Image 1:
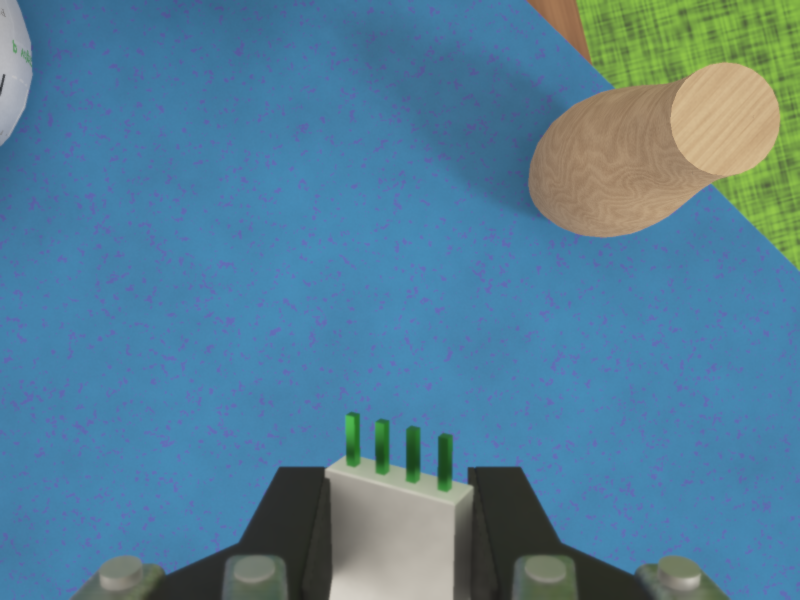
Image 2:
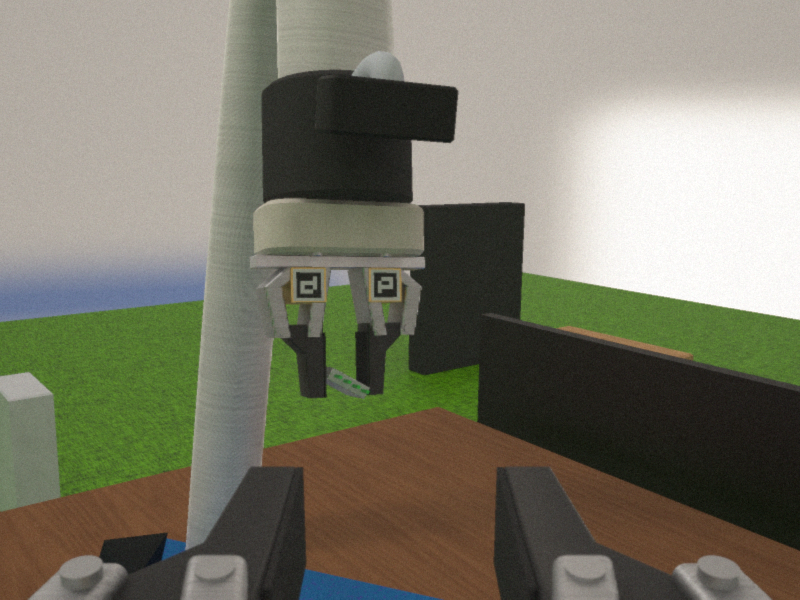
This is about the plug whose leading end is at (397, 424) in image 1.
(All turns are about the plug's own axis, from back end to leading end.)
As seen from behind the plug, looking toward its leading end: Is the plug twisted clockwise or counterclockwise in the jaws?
counterclockwise

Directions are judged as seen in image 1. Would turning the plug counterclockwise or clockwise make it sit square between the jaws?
counterclockwise

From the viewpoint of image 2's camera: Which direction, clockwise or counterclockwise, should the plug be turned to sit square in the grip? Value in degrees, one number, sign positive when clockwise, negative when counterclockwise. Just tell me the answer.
-30

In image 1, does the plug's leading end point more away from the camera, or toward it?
toward

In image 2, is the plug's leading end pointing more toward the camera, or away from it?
toward

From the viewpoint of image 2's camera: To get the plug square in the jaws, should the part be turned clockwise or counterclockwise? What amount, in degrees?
counterclockwise, 30°
